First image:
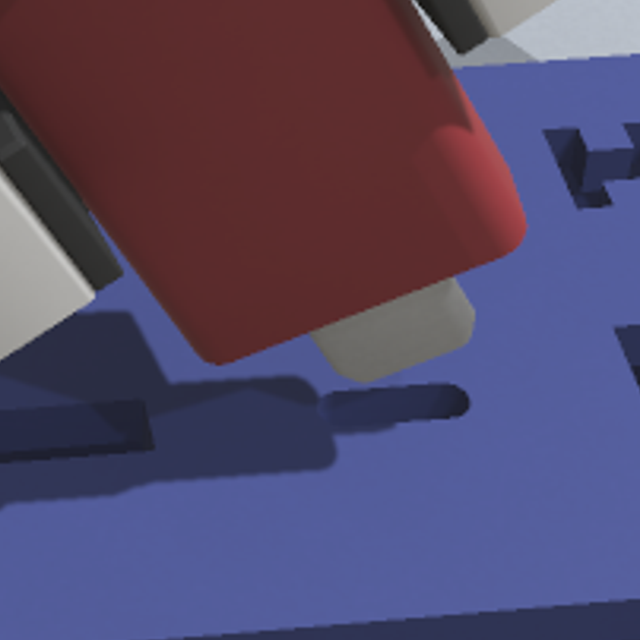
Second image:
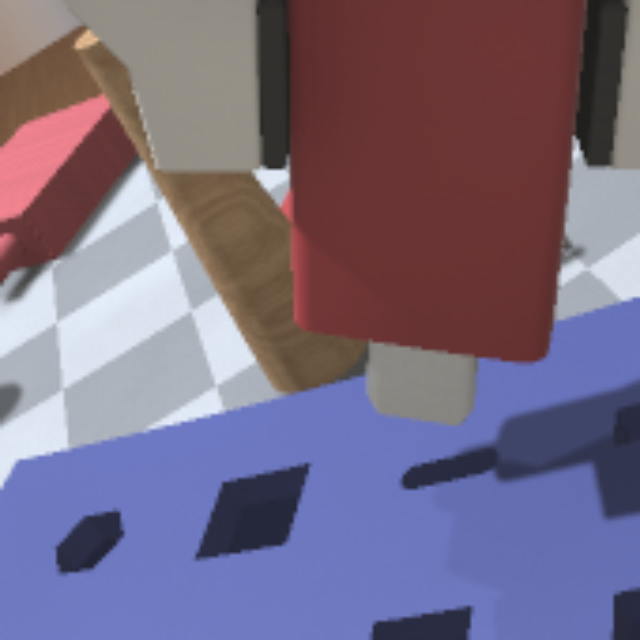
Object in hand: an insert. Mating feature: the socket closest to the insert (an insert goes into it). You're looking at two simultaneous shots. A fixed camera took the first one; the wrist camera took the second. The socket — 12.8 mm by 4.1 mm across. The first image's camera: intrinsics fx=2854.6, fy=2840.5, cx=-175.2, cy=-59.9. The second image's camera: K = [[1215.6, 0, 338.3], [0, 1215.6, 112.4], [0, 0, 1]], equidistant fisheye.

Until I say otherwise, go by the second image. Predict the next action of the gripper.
Swing the insert's top 26.1 deg left and 11.0 deg away from the camera, pivoting on its tip. Roll it 2.3 deg counterclockwise, as seen from its top. Move the insert 0.8 mm left and 1.7 mm towards the camera. Then slide it straight in.
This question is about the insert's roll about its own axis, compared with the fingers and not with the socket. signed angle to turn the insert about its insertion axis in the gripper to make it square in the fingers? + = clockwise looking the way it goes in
-14.6°
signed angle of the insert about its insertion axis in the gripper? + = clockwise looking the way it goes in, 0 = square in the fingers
+14.6°
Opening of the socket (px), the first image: (393, 404)
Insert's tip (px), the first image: (410, 350)
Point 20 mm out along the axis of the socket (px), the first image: (418, 227)
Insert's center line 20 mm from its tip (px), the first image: (317, 209)
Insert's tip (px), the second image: (420, 411)
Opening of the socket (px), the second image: (449, 469)
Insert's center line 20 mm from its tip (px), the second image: (427, 266)
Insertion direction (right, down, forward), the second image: [0.47, 0.80, 0.37]
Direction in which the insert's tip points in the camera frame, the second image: [0.00, 0.89, 0.45]
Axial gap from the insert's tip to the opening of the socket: 8.1 mm
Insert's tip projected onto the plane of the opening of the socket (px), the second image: (450, 458)
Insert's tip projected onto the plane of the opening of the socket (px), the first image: (400, 420)
